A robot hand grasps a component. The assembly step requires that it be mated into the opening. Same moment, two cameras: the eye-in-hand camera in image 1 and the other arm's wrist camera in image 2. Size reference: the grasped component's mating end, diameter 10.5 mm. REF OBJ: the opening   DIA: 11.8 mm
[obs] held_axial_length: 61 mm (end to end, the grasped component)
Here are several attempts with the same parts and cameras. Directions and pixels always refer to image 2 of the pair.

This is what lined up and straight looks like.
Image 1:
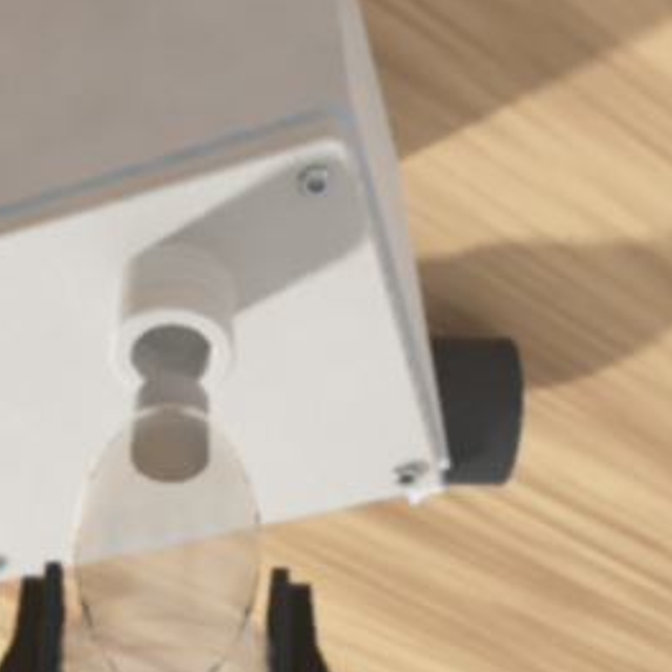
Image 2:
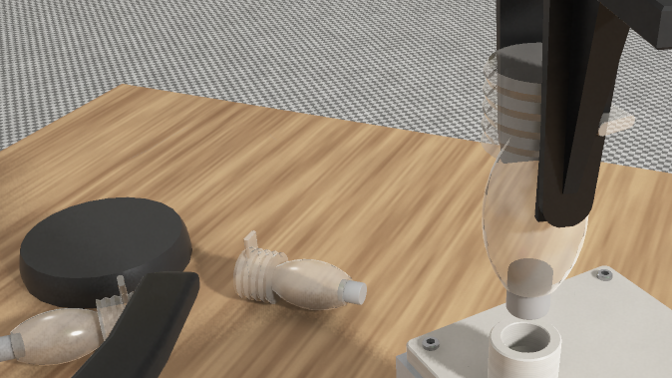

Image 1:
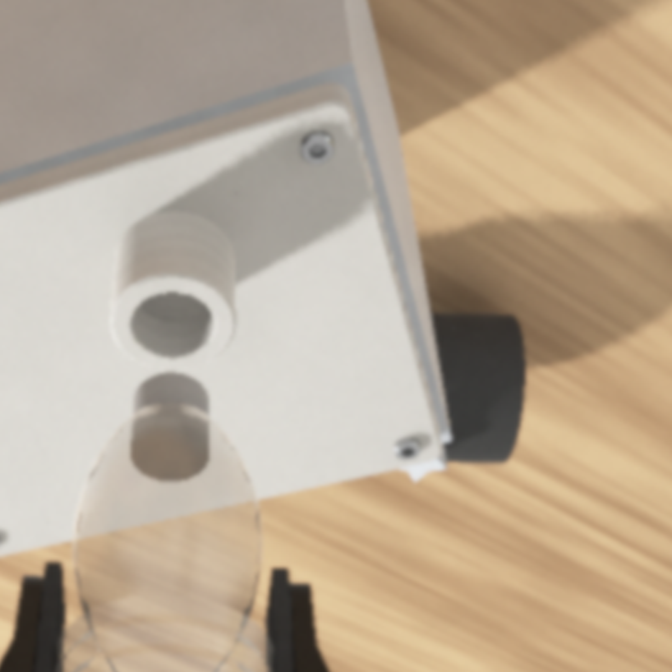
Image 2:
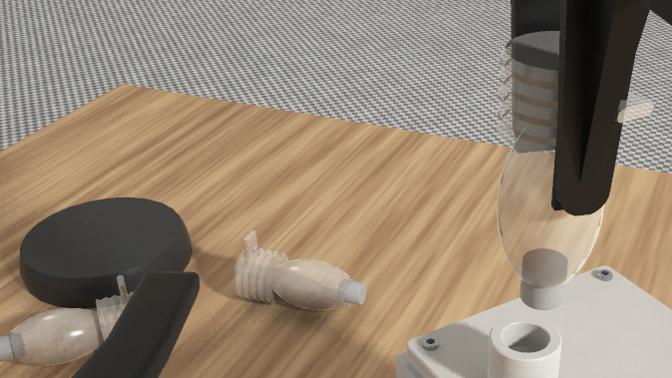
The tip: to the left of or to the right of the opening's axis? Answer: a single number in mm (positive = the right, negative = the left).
3
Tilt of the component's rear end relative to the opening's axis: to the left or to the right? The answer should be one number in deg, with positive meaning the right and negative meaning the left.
0
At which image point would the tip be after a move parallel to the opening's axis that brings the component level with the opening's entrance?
(538, 335)

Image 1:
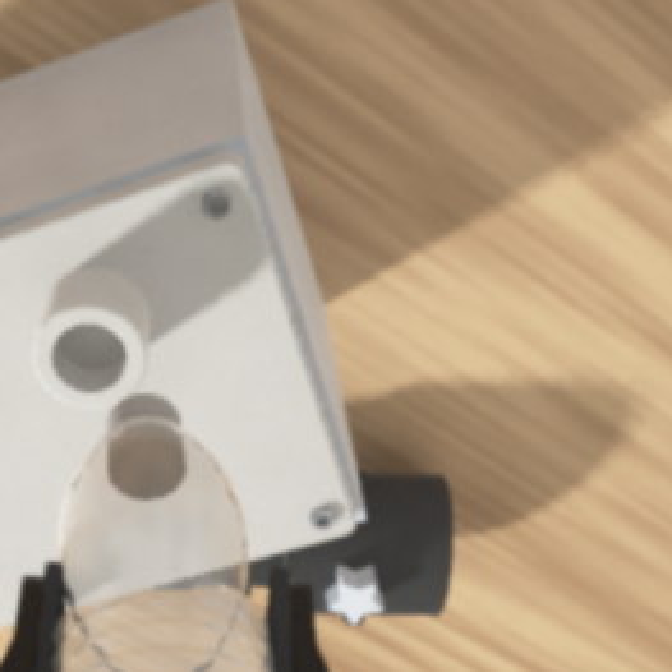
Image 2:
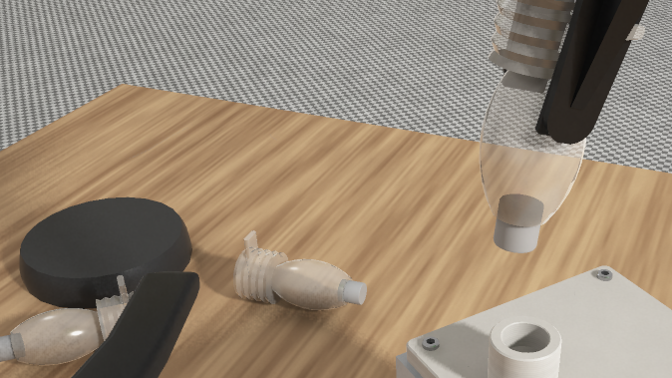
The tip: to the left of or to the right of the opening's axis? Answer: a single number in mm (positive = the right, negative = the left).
-4
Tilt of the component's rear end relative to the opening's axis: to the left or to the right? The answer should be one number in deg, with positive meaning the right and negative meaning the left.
6
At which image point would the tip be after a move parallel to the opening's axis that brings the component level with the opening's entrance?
(510, 316)
